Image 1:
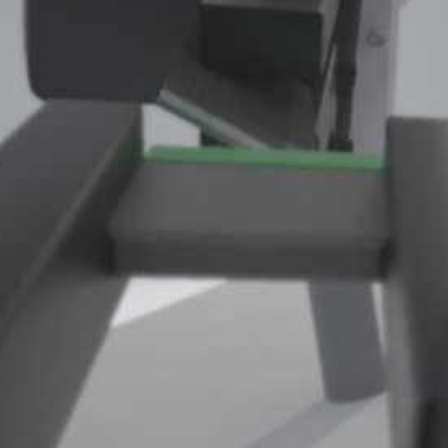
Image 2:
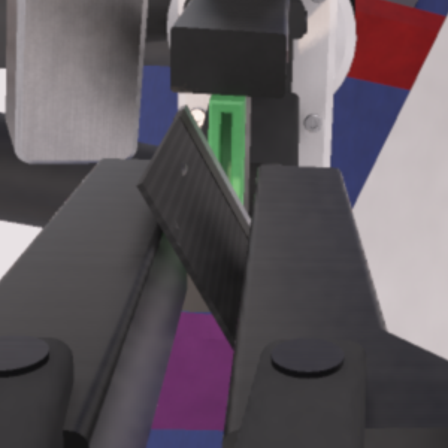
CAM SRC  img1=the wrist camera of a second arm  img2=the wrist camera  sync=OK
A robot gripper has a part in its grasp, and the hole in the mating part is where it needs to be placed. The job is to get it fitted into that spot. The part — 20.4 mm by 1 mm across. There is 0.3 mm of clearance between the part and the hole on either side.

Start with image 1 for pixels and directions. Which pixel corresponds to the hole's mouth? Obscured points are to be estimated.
[268, 169]
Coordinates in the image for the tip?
[240, 146]
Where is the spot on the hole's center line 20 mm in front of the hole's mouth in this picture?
[280, 115]
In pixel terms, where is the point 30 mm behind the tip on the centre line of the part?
[249, 82]
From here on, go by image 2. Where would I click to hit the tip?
[220, 173]
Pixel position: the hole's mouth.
[225, 185]
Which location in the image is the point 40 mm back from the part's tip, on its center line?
[201, 260]
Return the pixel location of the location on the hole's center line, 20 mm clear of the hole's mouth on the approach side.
[214, 229]
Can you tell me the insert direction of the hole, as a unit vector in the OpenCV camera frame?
[-0.17, -0.30, 0.94]
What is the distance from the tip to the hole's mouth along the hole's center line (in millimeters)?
6.7 mm
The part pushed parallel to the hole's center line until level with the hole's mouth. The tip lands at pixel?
[224, 160]
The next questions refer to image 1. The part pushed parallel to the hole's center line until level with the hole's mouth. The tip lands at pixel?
[234, 166]
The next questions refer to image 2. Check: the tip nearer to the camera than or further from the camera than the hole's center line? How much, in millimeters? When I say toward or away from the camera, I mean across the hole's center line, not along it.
Nearer, 3.5 mm
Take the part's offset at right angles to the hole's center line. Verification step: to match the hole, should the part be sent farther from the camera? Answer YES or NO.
YES
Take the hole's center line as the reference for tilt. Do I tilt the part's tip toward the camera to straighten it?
Yes.
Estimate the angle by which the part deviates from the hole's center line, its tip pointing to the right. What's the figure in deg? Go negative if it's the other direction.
-1
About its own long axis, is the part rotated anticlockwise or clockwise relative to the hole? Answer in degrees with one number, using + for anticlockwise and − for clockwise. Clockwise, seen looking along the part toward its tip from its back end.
+29
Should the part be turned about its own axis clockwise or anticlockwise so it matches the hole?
Clockwise
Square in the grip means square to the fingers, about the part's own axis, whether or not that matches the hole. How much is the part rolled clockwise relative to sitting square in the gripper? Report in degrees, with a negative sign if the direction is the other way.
-29
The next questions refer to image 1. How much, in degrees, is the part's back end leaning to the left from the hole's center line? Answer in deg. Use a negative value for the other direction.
+3
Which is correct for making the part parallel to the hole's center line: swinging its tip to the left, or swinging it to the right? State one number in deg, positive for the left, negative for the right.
+3
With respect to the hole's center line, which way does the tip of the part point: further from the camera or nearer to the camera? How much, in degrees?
Nearer, 2°
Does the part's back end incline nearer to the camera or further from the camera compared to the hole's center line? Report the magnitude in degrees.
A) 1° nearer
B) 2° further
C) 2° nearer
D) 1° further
B
